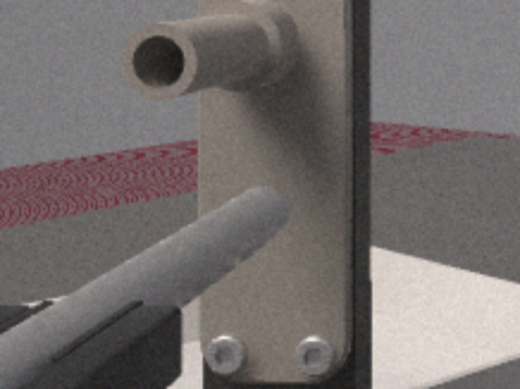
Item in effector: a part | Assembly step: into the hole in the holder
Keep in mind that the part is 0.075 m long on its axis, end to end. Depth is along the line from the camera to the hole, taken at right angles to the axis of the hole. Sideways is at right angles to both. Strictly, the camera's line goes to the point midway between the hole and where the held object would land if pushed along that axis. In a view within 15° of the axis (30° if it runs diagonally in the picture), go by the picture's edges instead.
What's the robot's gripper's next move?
Swing the part's tail end 3° away from the viewer, pivoting on its tip. Move the part 23.6 mm toward the top of the picture and 11.1 mm away from the viewer. Then slide it straight in.
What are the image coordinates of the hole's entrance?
(158, 62)
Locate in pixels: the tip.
(262, 213)
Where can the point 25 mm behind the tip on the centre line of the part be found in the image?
(193, 259)
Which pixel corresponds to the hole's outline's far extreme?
(134, 71)
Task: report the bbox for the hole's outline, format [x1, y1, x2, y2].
[132, 35, 184, 88]
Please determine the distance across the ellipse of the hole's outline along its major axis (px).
53
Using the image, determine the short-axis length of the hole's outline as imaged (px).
52
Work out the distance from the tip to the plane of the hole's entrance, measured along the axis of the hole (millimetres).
12.0
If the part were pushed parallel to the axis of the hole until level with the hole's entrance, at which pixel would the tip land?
(292, 195)
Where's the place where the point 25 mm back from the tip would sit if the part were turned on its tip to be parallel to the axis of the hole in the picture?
(183, 261)
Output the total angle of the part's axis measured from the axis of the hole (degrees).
3
